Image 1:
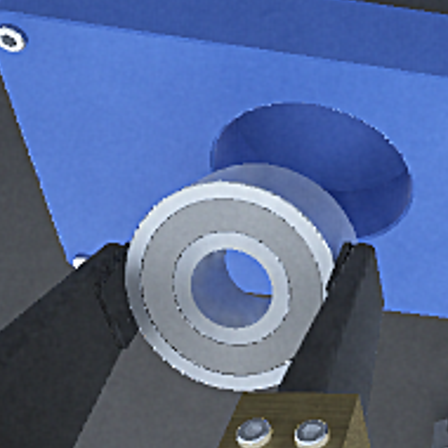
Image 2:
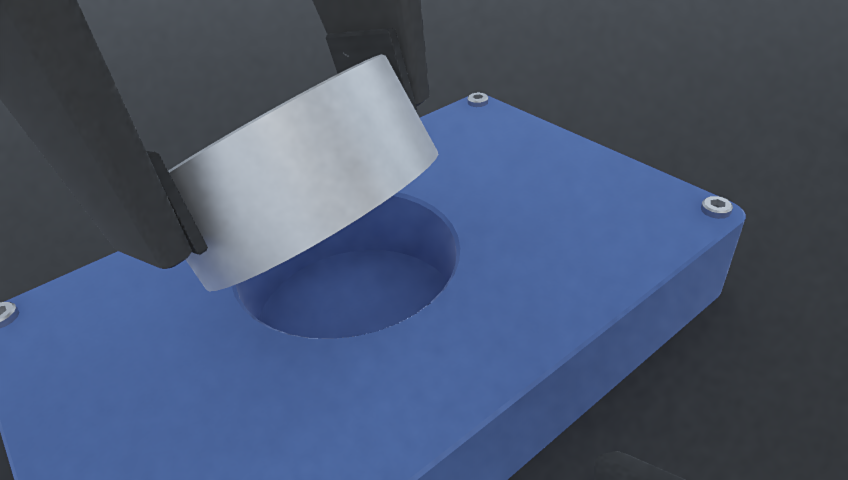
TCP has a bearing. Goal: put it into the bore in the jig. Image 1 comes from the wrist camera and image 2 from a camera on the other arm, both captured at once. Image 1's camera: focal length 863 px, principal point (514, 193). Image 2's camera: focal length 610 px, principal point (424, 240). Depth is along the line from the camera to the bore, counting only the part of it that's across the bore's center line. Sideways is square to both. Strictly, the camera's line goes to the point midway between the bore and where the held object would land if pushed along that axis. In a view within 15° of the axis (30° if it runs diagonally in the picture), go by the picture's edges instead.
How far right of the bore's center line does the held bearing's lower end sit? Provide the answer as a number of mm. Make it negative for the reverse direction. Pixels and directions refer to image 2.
-2.8
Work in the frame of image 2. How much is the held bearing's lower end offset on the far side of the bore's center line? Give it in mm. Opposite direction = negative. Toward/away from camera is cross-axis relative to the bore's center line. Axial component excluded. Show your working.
Image 2: leading end at (323, 216), bore at (346, 253)
Image 1: leading end at (262, 262), bore at (313, 179)
Let g be the gap along the axis, d the offset away from image 2's camera, and s the offset to the right in image 2
s ≈ -2.8 mm
In image 2 it looks 6.9 mm out along the axis: 0.78 g + 0.63 d + 0.01 s = 6.9
In image 1 it looks 20.6 mm out along the axis: 0.74 g - 0.65 d + 0.17 s = 20.6
Solving: g = 18.3 mm, d = -11.6 mm
Final answer: -11.6
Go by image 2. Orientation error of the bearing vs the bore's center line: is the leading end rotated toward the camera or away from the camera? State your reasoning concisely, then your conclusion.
If it were straight, the bearing would be seen about 55° from end-on
It's seen about 83° from end-on
Its back end leans 83 - 55 = 28° away from the camera, so its leading end points toward the camera
Final answer: toward
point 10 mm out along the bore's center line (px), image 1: (303, 211)
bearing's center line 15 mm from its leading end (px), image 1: (237, 284)
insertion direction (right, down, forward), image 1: [0.05, -0.72, 0.69]
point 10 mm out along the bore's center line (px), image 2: (338, 213)
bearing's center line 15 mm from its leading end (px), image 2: (275, 138)
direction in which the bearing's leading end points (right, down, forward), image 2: [0.48, 0.84, 0.24]
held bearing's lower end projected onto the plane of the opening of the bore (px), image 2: (339, 293)
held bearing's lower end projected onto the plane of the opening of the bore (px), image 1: (281, 202)
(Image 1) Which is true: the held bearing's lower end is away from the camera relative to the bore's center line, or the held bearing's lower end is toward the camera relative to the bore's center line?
away
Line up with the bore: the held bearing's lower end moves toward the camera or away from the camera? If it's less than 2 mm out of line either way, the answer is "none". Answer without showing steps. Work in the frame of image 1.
toward
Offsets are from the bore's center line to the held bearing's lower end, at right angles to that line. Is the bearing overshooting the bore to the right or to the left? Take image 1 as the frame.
left
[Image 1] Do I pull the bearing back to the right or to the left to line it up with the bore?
right
